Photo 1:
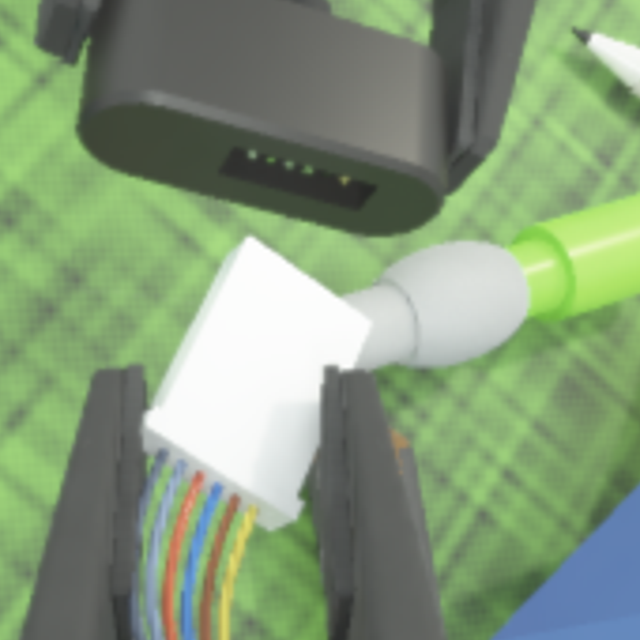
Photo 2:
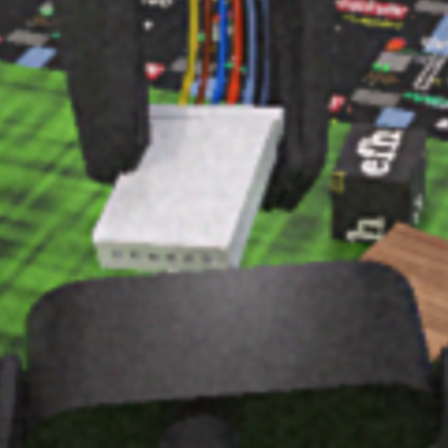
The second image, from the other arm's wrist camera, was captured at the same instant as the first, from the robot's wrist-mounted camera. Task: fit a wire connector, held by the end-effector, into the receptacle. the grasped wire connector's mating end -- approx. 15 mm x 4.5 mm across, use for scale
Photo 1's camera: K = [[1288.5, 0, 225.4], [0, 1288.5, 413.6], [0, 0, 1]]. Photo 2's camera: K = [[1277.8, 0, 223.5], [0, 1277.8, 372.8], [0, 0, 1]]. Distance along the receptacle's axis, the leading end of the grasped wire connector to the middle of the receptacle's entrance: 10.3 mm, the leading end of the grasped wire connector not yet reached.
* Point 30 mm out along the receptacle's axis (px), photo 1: (281, 457)
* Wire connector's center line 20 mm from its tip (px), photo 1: (222, 451)
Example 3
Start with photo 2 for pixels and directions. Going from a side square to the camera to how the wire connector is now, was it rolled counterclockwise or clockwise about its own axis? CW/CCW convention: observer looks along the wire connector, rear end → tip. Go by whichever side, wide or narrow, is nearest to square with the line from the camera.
Clockwise
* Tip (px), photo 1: (300, 286)
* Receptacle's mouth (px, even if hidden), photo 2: (186, 310)
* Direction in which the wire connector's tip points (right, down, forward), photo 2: [-0.24, 0.73, -0.63]
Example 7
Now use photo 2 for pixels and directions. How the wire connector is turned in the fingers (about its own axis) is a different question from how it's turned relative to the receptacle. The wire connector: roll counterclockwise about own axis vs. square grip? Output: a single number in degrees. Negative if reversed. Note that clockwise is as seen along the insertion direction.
-29.3
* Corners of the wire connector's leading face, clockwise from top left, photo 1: (229, 252), (250, 234), (371, 320), (347, 335)
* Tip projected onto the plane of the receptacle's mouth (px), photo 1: (305, 198)
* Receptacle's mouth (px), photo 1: (298, 180)
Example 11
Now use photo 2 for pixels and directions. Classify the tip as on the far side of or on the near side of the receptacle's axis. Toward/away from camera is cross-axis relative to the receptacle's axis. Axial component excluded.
Far side
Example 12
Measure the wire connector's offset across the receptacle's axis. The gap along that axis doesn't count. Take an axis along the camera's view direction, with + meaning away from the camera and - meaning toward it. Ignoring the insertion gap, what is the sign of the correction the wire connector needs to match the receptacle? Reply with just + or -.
-
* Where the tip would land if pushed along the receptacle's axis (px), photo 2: (168, 330)
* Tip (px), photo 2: (162, 257)
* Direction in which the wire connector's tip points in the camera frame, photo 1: [0.38, -0.80, 0.46]
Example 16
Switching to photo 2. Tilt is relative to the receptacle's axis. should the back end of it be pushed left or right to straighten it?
left
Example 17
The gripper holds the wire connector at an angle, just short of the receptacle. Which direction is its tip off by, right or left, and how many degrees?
Left, 19.0 degrees
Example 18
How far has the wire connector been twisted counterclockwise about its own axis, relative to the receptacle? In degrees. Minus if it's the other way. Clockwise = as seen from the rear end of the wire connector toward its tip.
-8.3
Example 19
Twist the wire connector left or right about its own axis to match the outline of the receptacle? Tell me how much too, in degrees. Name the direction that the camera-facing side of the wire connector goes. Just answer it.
Right, 8.3 deg
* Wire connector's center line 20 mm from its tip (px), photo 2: (209, 140)
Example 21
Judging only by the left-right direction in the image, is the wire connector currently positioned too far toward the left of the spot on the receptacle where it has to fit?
Yes
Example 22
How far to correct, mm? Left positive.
-2 mm
